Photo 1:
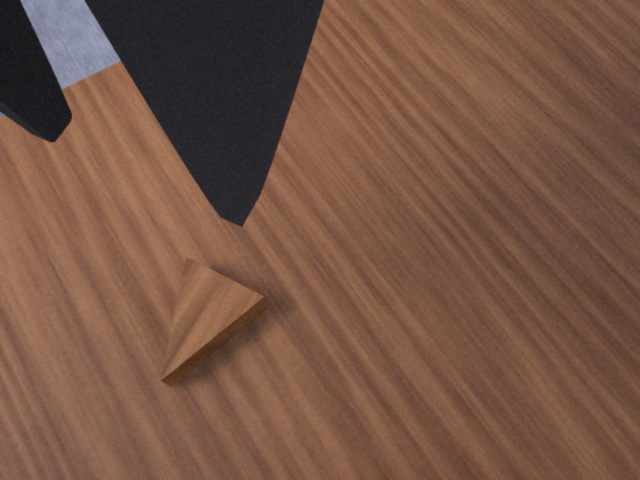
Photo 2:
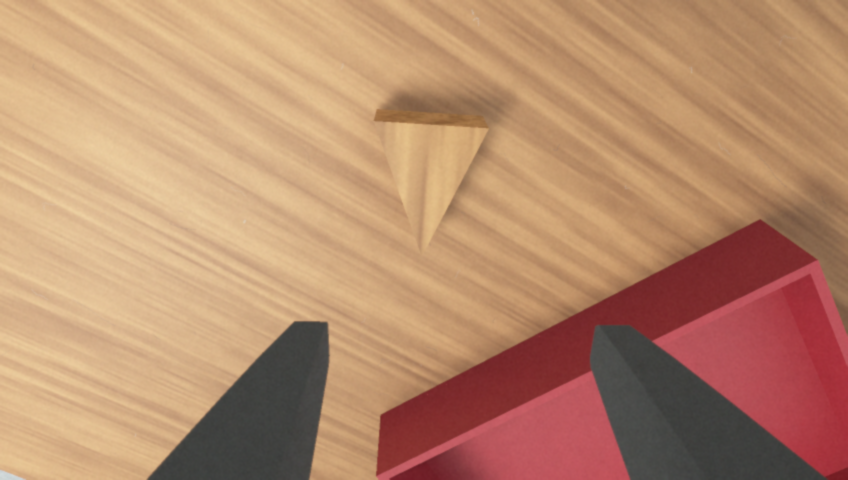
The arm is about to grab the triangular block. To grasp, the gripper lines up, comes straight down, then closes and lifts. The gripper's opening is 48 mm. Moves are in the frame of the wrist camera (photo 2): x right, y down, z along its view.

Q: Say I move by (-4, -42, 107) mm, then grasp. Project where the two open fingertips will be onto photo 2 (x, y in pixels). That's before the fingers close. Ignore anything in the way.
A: (364, 172) and (496, 175)

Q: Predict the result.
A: A finger catches its edge, and pushes it aside.

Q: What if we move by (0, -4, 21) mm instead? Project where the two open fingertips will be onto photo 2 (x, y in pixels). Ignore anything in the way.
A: (344, 307) and (565, 310)

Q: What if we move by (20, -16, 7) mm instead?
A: (437, 252) and (682, 256)
